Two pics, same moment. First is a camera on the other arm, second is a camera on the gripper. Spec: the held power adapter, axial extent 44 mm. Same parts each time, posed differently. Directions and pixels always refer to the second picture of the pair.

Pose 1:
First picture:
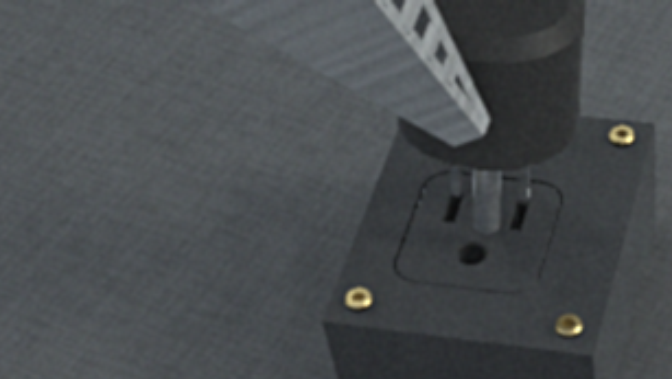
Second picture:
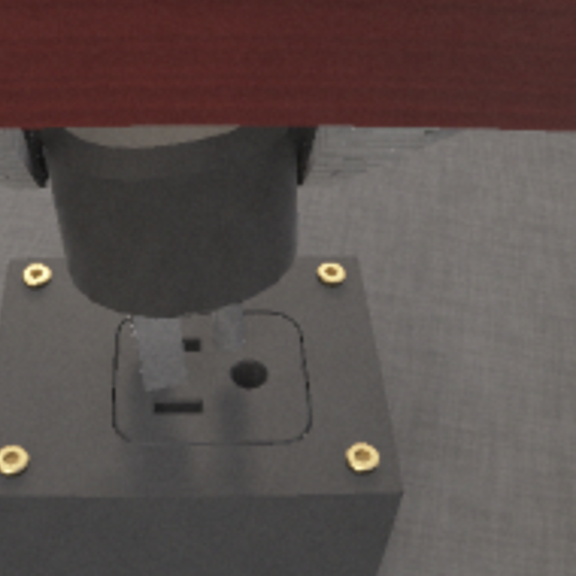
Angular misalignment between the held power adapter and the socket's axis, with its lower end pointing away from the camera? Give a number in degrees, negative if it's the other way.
-4

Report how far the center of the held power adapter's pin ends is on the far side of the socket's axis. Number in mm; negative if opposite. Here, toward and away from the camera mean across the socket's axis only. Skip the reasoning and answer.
1

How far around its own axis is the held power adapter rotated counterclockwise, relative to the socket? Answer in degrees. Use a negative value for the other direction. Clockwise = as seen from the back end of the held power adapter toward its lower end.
10

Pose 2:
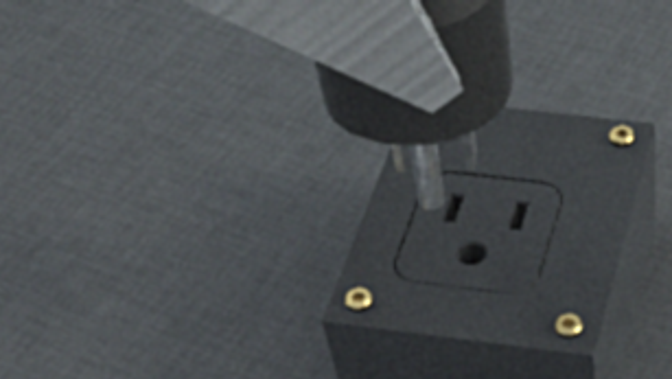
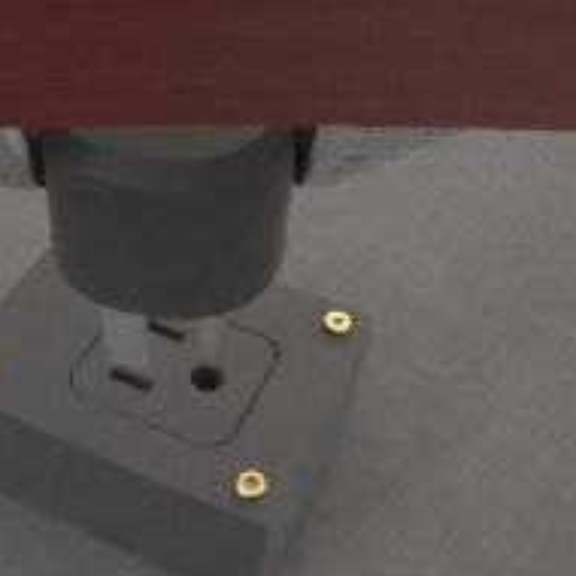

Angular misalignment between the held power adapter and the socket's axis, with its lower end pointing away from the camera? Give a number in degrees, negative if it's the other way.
0

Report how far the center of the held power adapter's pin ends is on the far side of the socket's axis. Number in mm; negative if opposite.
-7

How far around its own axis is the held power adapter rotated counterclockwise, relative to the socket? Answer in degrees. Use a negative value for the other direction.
10

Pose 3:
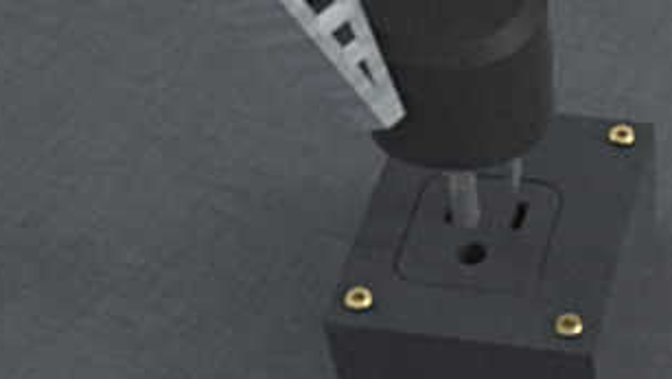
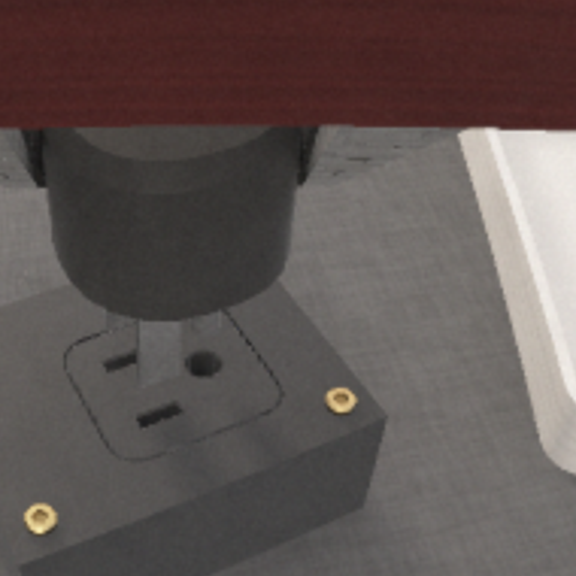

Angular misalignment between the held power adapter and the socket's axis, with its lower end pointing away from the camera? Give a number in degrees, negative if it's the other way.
0

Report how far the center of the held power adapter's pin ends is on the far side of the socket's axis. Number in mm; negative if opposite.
0

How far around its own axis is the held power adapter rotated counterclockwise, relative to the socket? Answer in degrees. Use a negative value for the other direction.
0

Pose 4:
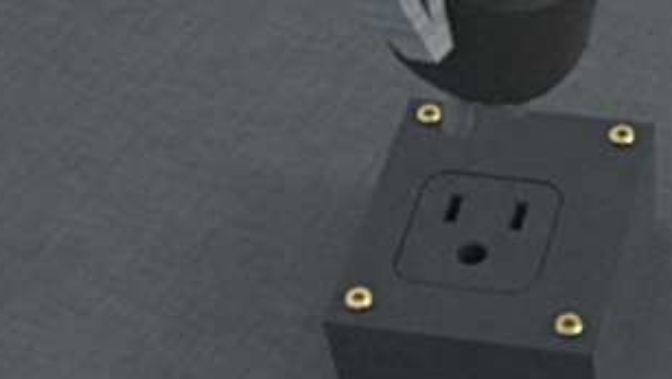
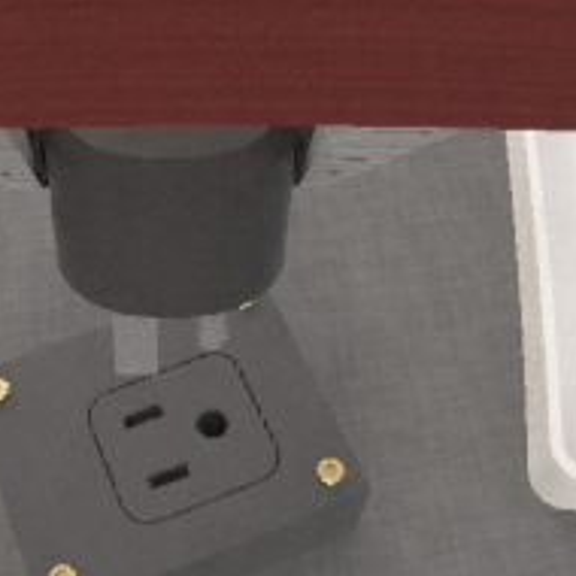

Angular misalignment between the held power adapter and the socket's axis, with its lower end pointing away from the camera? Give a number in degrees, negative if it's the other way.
-15

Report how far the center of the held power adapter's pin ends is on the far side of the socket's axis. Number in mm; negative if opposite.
3

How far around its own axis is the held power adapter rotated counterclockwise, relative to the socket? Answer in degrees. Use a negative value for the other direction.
-21

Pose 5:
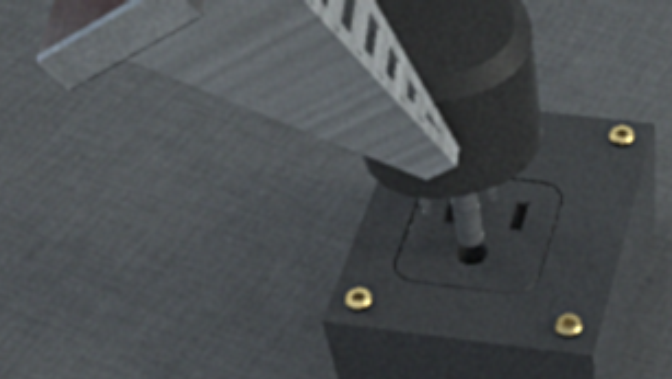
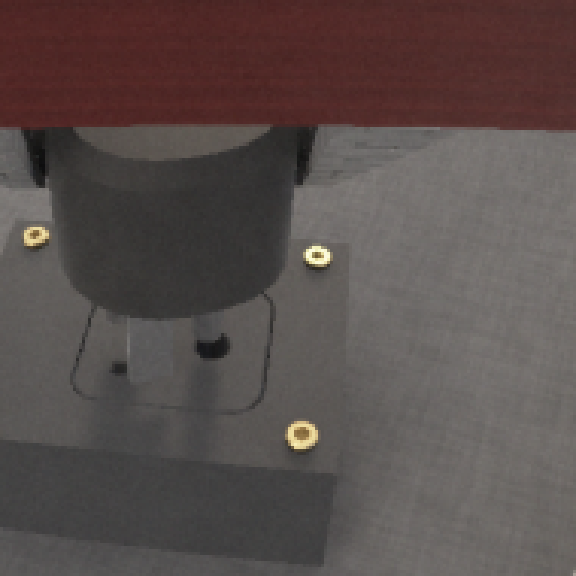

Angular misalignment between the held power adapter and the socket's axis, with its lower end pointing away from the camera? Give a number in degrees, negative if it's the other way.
0

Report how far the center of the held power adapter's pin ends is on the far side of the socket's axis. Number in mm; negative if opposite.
-3

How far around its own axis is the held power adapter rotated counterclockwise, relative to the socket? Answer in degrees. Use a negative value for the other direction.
27
